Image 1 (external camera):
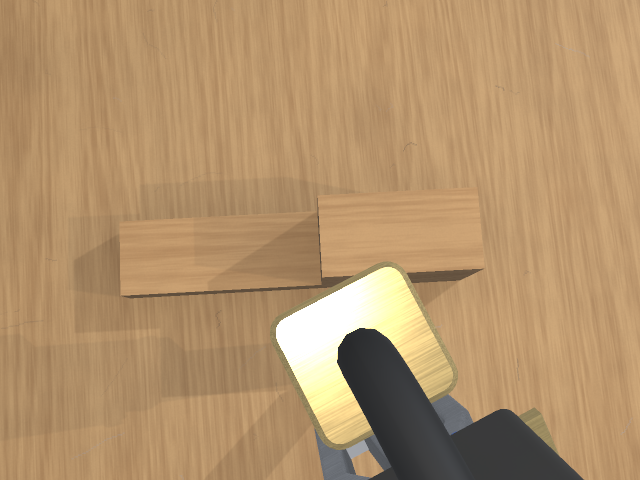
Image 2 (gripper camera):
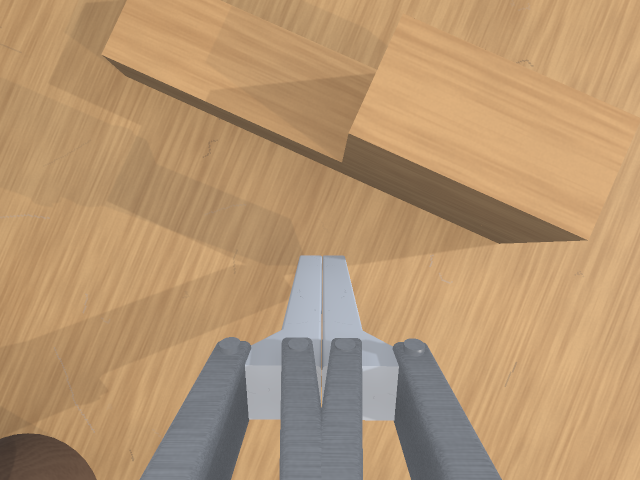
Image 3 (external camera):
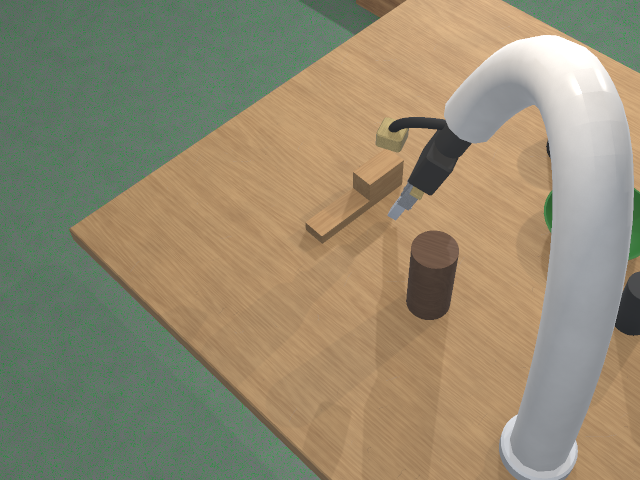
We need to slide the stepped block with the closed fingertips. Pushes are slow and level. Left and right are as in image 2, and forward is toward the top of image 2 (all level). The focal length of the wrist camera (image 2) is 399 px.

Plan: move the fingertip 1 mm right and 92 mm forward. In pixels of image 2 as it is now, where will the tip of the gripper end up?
[325, 24]

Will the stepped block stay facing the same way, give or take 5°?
No

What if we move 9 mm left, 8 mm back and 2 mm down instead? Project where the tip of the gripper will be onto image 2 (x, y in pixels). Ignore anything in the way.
[297, 294]

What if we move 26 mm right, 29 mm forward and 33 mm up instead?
[414, 180]
